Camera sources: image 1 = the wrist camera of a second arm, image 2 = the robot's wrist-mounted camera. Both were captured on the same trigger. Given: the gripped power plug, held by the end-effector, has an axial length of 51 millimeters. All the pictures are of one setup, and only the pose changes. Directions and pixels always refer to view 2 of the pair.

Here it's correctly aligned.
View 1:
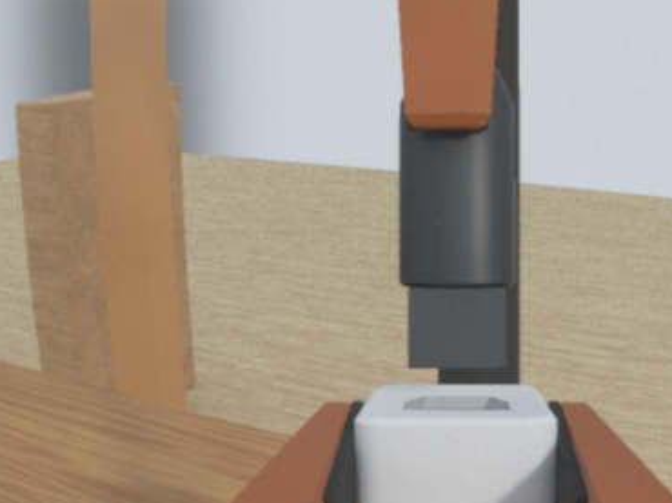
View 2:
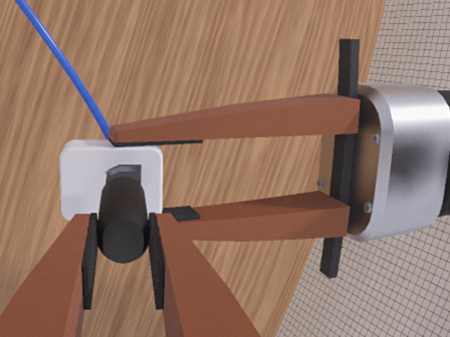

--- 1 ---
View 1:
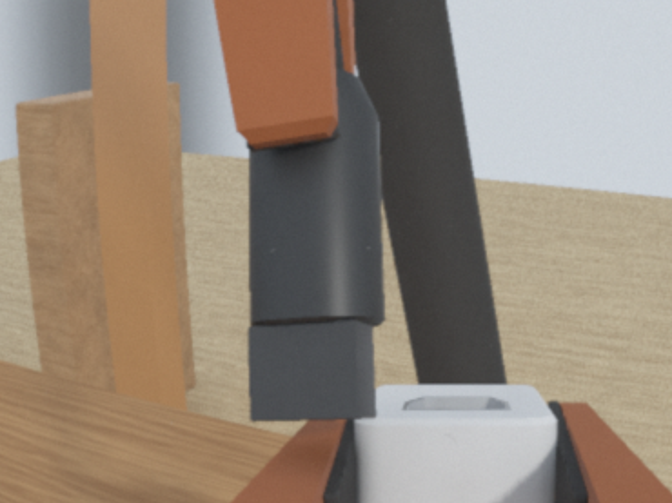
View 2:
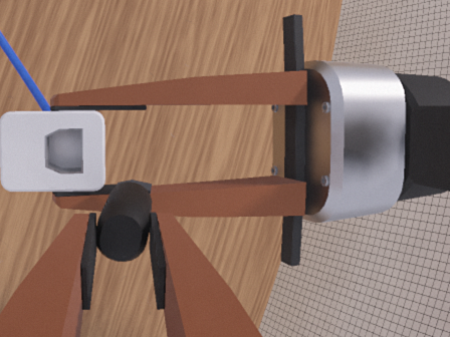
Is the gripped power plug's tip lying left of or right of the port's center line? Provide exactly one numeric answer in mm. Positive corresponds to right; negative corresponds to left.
26.7
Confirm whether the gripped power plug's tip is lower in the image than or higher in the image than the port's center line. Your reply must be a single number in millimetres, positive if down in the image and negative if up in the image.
19.3
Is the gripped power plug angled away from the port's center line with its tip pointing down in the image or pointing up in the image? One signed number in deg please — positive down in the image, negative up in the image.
-3

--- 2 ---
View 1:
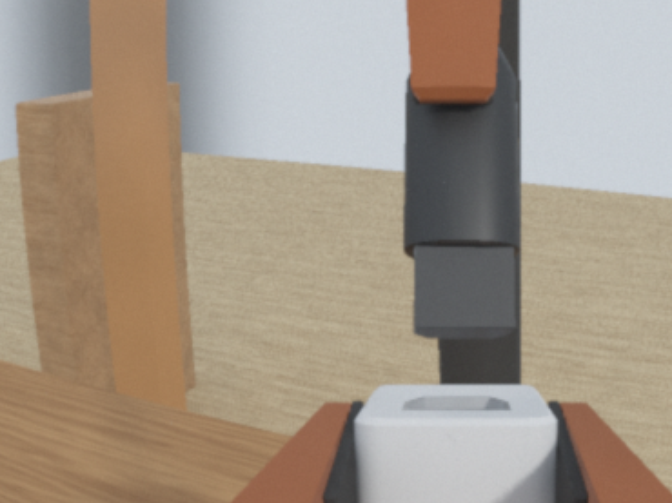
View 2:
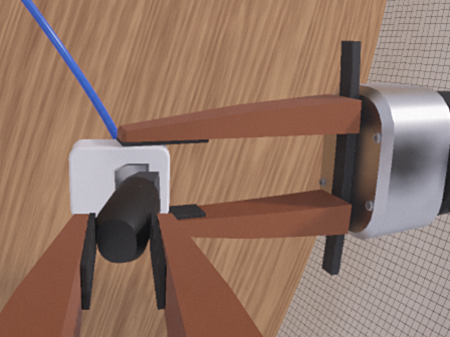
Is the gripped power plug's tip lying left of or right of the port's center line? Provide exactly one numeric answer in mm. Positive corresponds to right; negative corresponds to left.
4.9
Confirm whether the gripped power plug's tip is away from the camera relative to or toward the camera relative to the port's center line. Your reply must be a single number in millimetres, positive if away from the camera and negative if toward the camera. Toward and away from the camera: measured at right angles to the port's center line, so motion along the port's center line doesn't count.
-0.5

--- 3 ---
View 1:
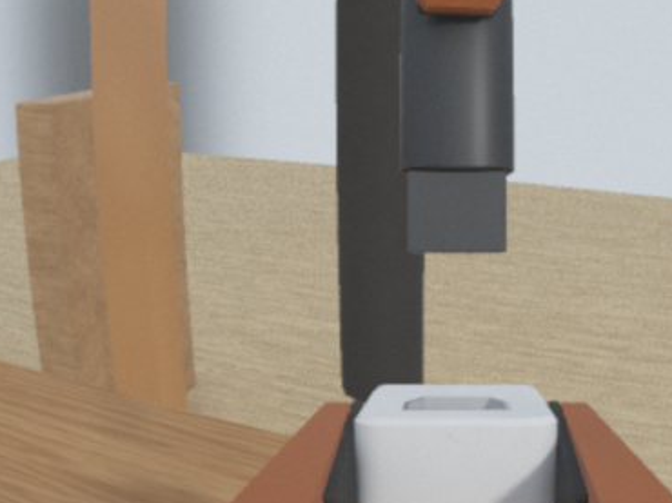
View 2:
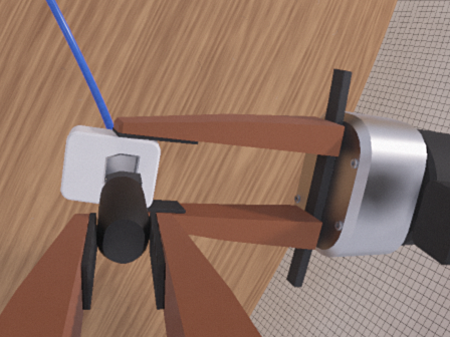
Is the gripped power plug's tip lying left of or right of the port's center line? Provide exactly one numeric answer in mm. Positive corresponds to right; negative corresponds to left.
0.0
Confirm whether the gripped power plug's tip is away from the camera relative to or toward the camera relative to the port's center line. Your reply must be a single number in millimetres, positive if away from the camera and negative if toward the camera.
-0.1
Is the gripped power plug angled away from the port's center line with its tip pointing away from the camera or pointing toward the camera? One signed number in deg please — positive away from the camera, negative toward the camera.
0

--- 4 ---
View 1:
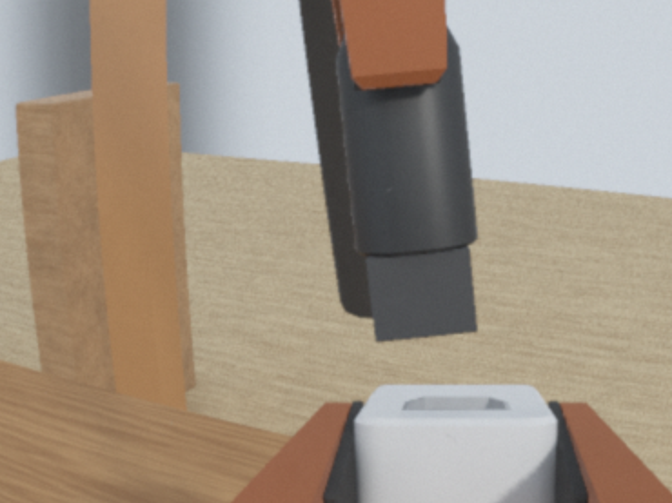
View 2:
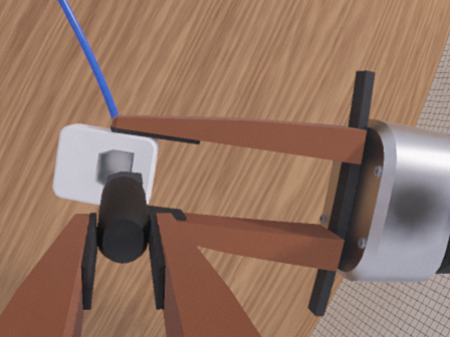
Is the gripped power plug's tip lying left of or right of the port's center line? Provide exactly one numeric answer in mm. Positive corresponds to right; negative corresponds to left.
5.8
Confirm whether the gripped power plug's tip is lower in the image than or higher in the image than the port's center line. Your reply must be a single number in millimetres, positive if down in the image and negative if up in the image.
6.0
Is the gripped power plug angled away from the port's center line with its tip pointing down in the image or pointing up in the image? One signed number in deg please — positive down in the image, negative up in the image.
-7
